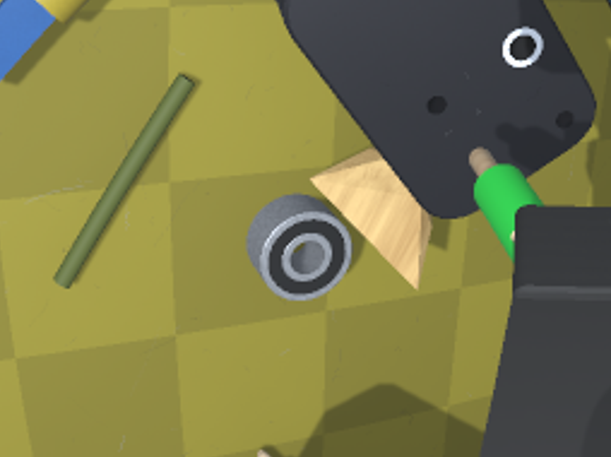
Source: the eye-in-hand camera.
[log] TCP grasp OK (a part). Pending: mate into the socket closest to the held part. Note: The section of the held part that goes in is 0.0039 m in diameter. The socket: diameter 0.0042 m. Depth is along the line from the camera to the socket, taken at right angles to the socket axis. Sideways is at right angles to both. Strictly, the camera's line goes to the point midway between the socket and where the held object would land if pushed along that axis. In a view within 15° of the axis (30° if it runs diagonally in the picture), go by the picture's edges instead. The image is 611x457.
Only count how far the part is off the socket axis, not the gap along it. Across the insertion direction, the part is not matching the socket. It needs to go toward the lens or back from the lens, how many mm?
Back from the lens, 2.7 mm.

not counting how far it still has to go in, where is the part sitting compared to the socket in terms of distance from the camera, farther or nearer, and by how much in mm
nearer, 2.7 mm
